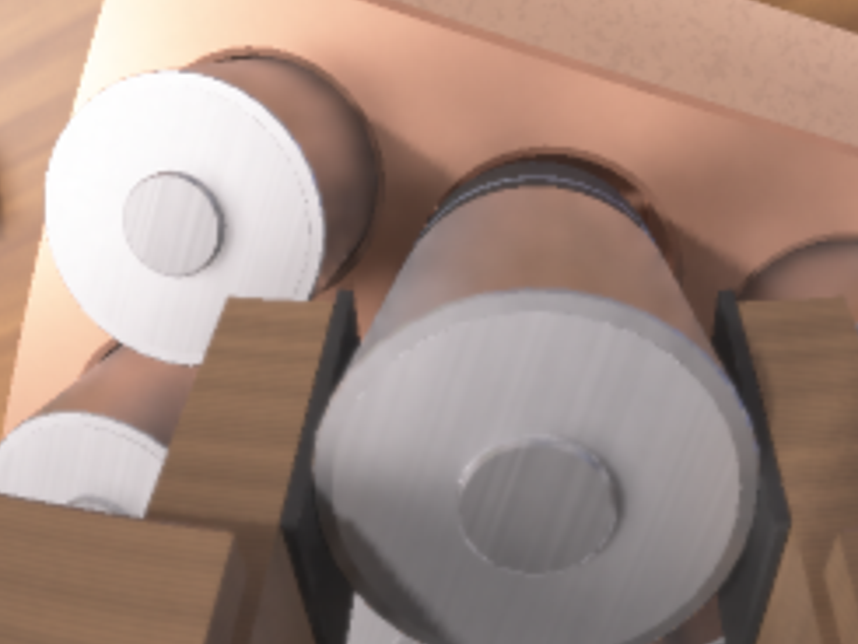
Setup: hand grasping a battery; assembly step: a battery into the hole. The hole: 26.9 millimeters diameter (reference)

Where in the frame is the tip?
(535, 282)
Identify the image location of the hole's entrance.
(549, 278)
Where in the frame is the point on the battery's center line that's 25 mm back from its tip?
(535, 360)
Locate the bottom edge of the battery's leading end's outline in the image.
(535, 395)
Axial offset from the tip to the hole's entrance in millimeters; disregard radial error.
Hard to tell when looking along the axis: roughly 0 to 7 mm. A side view would settle it.
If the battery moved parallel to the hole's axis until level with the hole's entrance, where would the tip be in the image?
(535, 279)
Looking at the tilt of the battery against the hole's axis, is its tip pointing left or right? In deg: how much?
0°
